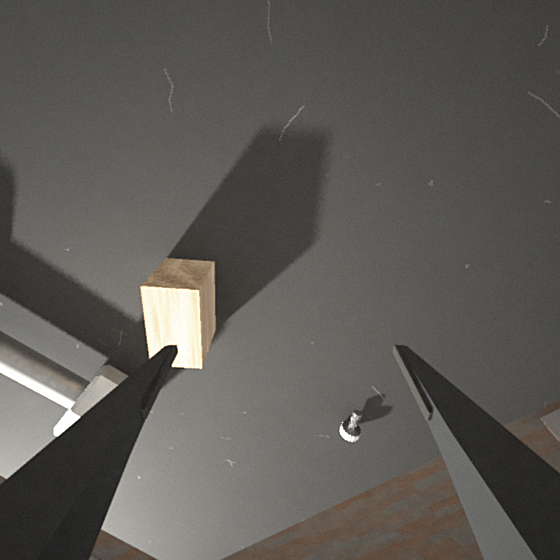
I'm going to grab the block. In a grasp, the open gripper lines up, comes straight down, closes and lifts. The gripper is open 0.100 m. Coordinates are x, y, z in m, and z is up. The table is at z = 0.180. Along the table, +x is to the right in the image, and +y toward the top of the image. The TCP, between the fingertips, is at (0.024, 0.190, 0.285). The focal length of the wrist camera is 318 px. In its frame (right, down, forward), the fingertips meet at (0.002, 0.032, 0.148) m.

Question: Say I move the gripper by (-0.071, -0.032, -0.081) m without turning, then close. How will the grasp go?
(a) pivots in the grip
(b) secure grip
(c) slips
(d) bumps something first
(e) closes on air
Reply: b

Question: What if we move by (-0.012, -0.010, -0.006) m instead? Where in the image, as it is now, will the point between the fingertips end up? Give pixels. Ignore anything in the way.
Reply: (260, 355)

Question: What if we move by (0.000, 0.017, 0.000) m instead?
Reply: (285, 316)

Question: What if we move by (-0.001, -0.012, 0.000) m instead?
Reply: (282, 367)

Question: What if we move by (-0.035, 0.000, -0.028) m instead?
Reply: (220, 315)
